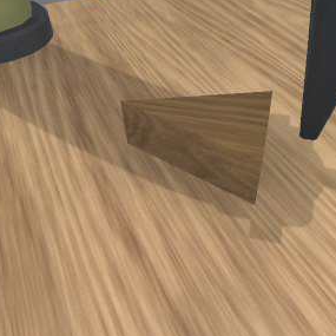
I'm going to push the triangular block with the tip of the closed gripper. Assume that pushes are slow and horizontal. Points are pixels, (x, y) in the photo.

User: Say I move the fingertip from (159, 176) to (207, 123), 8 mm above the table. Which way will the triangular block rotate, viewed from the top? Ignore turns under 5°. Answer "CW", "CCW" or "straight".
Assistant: CW
